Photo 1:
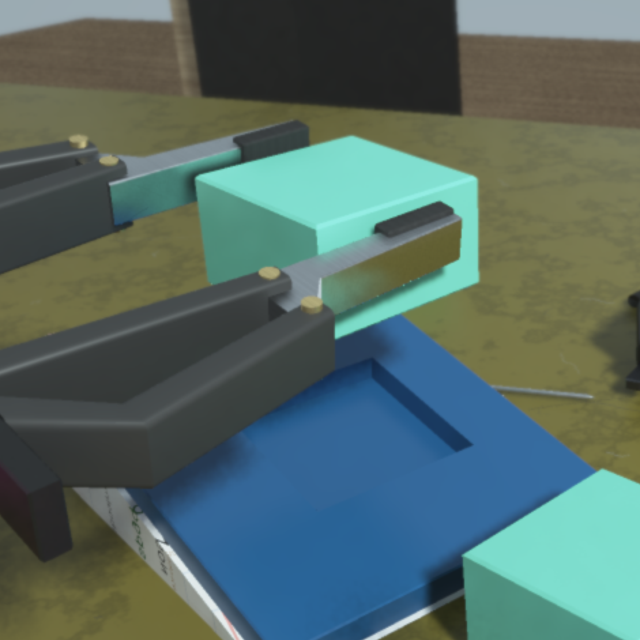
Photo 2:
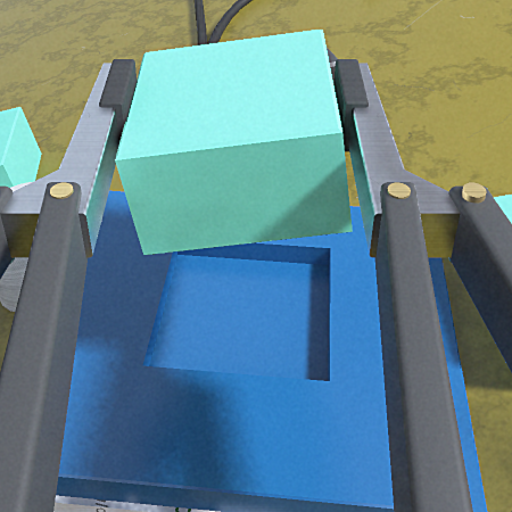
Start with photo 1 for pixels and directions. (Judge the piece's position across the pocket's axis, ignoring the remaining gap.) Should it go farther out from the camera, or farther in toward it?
Farther out from the camera, 2.9 mm.

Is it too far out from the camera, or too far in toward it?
Too far in toward the camera, 2.9 mm.

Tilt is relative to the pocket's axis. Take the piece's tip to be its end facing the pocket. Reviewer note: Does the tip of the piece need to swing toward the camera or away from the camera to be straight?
The tip needs to swing 7° away from the camera.

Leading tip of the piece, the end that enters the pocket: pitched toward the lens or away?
Toward the lens

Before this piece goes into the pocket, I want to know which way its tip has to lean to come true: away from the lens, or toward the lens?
Away from the lens

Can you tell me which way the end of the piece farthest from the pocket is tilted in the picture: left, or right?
Left

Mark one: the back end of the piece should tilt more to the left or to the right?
right

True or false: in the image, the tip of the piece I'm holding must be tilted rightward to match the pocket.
False

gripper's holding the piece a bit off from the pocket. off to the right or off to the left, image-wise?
to the left

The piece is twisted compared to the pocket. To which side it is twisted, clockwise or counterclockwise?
Counterclockwise
